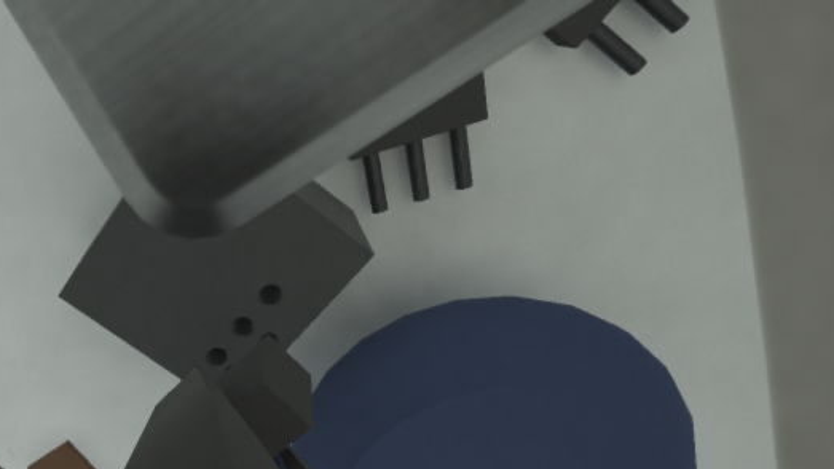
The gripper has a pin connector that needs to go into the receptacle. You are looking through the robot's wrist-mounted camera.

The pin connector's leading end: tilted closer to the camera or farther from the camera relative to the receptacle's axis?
farther
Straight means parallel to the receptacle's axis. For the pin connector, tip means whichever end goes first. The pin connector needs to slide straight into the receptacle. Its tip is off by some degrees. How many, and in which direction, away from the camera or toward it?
3 degrees, away from the camera.
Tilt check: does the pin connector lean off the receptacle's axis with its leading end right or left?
right
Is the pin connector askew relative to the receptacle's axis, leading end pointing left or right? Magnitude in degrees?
right, 4°
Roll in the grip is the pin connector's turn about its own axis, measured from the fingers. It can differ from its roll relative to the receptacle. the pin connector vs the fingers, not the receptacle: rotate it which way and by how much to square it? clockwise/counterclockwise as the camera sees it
clockwise, 2°
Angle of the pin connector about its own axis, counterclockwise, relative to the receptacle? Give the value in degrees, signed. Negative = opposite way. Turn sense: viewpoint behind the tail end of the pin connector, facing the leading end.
-6
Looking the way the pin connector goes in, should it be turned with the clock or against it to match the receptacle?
Against it
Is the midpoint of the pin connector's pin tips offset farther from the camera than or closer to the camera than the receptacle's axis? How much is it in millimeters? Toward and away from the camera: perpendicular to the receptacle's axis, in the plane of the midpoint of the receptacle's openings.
closer, 0.6 mm
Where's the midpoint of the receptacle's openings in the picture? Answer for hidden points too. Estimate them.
[243, 327]
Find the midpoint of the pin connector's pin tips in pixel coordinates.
[234, 373]
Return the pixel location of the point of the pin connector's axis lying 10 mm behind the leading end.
[231, 391]
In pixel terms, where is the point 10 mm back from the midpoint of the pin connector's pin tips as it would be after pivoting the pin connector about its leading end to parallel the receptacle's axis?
[233, 393]
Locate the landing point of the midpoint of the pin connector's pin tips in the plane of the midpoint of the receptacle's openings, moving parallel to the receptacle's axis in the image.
[236, 325]
